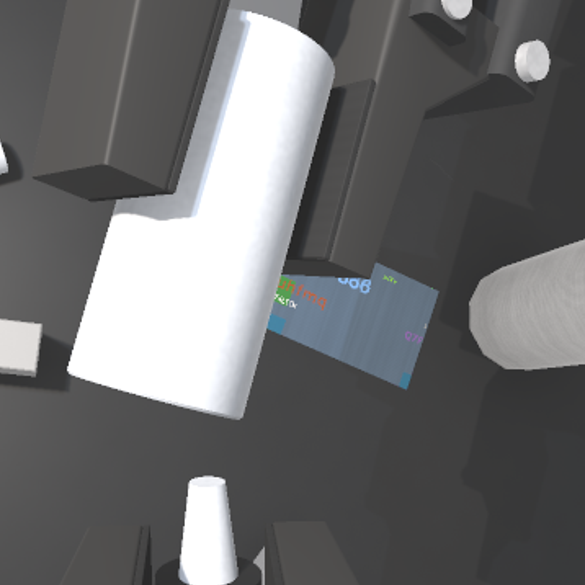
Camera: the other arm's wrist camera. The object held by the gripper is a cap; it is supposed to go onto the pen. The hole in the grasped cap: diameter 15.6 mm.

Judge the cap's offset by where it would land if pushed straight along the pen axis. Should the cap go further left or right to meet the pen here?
right
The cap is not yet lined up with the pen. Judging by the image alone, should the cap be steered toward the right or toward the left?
Toward the right
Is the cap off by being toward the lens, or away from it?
Toward the lens, 10.5 mm.
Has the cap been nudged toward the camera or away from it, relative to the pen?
Toward it
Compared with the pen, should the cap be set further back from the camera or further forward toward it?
Further back
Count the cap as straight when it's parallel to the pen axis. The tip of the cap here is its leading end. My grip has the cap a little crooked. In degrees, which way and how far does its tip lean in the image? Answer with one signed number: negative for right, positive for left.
16°
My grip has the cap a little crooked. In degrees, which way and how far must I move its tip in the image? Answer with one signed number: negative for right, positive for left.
-16°
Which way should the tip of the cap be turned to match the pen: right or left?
Right
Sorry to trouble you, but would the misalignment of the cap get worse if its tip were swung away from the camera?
No
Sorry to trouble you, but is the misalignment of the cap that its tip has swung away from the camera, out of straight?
No
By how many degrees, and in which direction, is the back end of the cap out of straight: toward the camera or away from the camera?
10°, away from the camera
